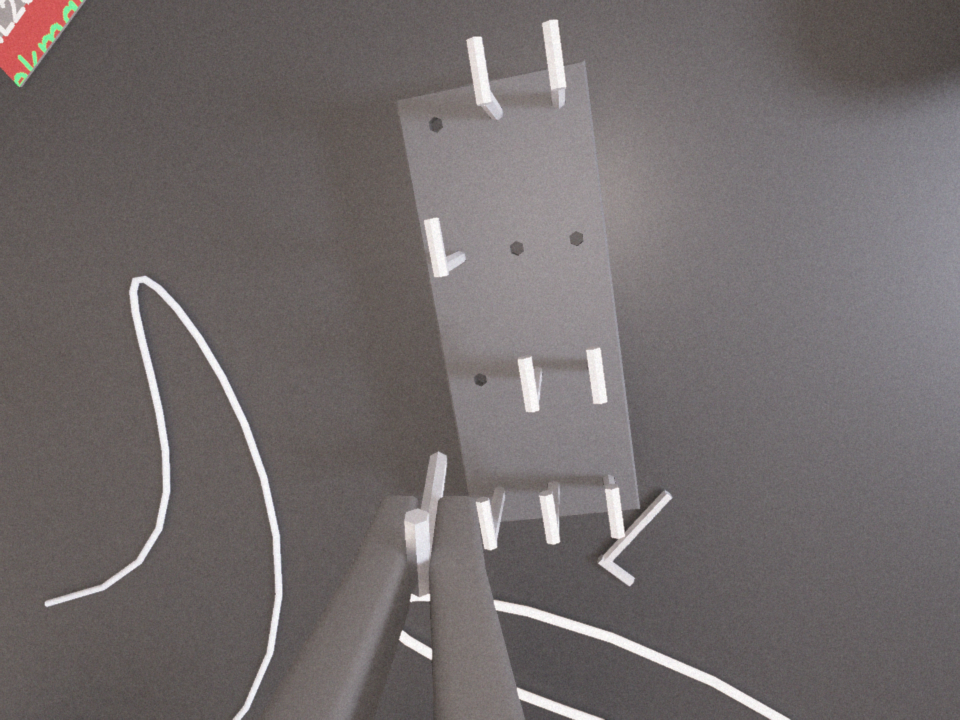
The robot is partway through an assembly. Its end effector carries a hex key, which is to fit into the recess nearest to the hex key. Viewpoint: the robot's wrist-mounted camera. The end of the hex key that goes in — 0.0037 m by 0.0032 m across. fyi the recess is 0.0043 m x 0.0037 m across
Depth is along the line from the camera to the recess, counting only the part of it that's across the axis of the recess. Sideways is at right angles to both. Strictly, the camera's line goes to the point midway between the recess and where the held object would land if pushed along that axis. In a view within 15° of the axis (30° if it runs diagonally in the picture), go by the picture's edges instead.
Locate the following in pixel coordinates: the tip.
(438, 459)
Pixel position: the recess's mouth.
(480, 379)
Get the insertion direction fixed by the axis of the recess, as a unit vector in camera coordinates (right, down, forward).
[0.12, -0.24, 0.96]
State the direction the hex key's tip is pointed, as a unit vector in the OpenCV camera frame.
[0.02, -0.40, 0.91]
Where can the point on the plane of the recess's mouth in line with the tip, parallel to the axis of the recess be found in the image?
(478, 375)
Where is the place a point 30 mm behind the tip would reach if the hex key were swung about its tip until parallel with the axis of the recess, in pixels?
(402, 534)
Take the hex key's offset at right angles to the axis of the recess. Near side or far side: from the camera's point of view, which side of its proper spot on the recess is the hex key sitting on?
Near side
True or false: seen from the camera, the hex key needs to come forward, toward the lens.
False
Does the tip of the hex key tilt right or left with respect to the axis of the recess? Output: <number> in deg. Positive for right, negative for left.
-9
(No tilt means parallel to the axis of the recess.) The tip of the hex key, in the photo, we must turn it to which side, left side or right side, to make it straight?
right
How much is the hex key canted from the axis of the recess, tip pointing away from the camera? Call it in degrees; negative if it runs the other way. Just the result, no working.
-7
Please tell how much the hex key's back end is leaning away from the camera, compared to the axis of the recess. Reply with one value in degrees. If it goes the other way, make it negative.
+7
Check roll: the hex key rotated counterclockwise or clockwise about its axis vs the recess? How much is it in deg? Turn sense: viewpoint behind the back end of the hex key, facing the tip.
clockwise, 10°
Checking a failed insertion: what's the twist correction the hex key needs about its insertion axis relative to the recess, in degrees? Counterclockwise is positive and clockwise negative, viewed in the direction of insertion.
10°
